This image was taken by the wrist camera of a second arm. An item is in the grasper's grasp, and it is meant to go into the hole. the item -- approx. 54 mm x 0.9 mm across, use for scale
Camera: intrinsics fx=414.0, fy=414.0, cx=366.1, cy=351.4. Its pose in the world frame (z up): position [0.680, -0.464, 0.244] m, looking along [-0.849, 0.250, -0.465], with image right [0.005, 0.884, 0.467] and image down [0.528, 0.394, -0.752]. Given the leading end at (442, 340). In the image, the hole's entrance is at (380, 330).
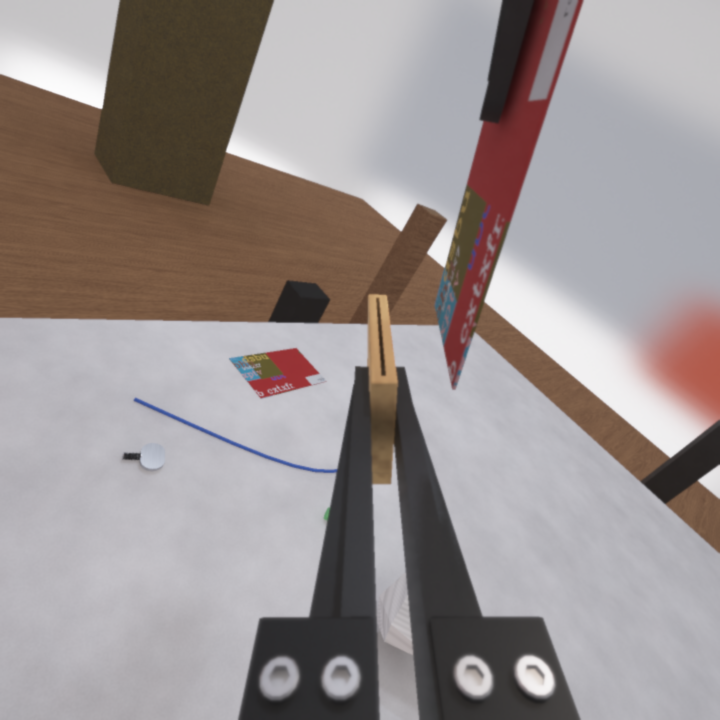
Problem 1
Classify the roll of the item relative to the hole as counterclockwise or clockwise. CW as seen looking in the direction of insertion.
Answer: Clockwise
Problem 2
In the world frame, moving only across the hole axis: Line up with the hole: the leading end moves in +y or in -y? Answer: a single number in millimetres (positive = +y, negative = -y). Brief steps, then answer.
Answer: Move right ≈ -20.3 mm, along [0.13, 0.88, 0.45]
Move away from the camera ≈ 8.0 mm, along [-0.99, 0.12, 0.04]
y: -20.3 × 0.88 + 8.0 × 0.12 = -16.9 mm
=> -16.9
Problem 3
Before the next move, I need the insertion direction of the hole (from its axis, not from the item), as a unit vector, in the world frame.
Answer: [0.02, 0.46, -0.89]
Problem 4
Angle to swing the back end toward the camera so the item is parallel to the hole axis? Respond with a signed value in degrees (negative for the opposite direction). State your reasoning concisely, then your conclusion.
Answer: If it were straight, the item would be seen about 61° from end-on
It's seen about 64° from end-on
Its back end leans 64 - 61 = 3° away from the camera, so its leading end points toward the camera
=> 3
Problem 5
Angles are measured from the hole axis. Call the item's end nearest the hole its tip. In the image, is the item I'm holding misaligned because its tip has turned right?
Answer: No
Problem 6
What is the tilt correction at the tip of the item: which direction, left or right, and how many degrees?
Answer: Right, 8°
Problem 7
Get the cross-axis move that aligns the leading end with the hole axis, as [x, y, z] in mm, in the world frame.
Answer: [-10.6, -16.9, -8.9]
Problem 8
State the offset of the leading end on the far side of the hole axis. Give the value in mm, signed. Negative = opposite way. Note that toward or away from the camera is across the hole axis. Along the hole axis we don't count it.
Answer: -8.0
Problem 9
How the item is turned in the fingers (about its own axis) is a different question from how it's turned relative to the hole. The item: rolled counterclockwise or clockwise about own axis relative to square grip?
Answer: Counterclockwise
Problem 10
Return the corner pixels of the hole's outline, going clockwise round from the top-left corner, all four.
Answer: (375, 298), (379, 298), (385, 374), (381, 374)
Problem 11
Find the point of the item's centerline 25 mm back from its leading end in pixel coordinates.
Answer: (465, 263)
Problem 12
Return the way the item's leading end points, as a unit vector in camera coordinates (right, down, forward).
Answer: [-0.16, 0.85, 0.50]
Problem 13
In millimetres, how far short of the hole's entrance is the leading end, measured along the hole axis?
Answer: 2.1 mm
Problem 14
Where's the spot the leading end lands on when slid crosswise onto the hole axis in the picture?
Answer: (380, 324)
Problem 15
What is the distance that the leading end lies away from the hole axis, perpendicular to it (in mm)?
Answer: 21.8
